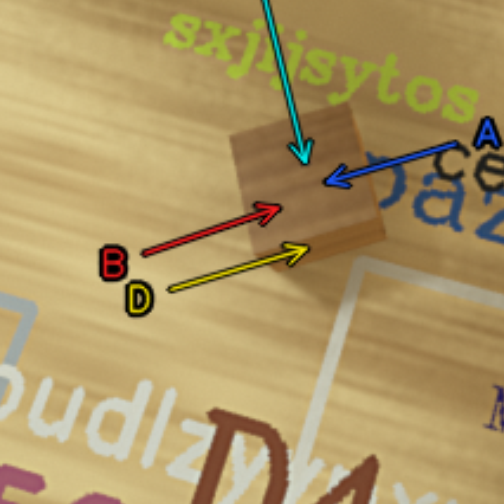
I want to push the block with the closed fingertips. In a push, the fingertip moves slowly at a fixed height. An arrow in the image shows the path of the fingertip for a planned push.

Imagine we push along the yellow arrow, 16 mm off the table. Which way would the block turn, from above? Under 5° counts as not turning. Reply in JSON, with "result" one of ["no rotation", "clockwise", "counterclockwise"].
{"result": "counterclockwise"}
